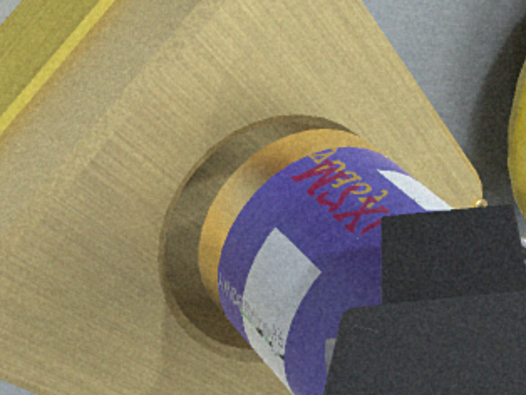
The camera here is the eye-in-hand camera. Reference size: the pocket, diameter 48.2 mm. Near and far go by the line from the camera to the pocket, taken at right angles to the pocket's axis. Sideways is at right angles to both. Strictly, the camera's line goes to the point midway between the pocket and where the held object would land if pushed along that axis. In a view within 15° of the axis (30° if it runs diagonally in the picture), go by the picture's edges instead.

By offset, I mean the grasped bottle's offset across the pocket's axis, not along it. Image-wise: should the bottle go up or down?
Down
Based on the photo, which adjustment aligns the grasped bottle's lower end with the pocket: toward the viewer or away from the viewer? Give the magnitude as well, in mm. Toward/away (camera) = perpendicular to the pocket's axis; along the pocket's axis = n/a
away, 6.6 mm
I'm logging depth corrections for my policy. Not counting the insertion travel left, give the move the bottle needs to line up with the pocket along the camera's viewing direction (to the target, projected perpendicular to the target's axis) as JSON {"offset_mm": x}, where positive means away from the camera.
{"offset_mm": 6.6}
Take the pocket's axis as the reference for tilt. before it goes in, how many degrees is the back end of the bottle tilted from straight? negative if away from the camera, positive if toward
-7°
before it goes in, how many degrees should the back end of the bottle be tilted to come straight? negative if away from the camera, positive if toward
+7°
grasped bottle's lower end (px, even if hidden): (299, 230)
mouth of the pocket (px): (290, 248)
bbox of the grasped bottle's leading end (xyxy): [205, 135, 381, 312]
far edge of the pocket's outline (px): (361, 300)
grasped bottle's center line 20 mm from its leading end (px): (361, 289)
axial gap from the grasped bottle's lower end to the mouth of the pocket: 7.6 mm
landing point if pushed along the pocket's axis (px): (279, 215)
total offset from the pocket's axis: 7.7 mm
